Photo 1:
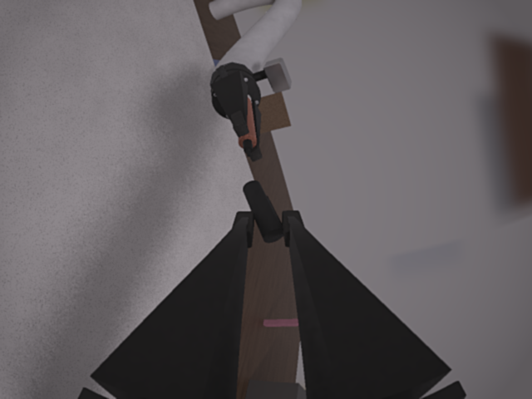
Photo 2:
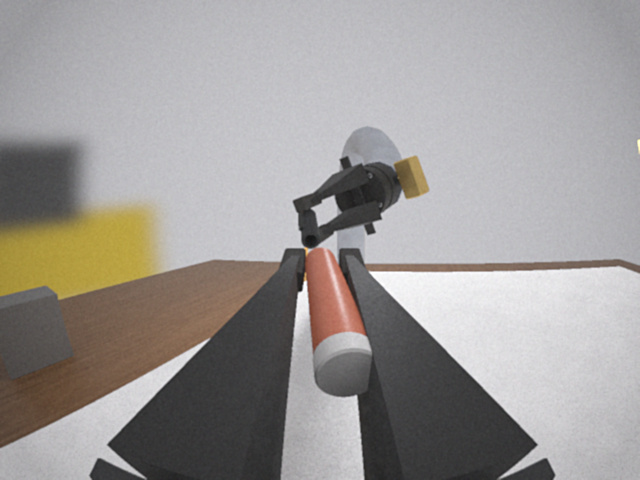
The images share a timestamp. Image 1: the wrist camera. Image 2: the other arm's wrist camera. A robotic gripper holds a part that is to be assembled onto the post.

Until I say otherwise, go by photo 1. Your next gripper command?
Swing the part's back end 14° left and 5° away from the camera, pivoting on its leading end. Move the part 2.6 mm toward the camera. Then guide it straight on.
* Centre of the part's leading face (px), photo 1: (251,187)
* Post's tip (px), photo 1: (248,155)
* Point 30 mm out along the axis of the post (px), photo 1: (251,185)
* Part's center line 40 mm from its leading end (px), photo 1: (273,233)
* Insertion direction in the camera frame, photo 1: [-0.12, -0.79, 0.60]
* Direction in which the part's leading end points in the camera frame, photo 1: [-0.35, -0.69, 0.63]
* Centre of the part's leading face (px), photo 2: (310,240)
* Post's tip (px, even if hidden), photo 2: (317,252)
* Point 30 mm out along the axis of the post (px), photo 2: (314,239)
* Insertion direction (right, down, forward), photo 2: [0.09, 0.25, -0.96]
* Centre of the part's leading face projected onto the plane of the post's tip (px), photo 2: (313,254)
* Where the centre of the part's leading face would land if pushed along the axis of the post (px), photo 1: (248,158)
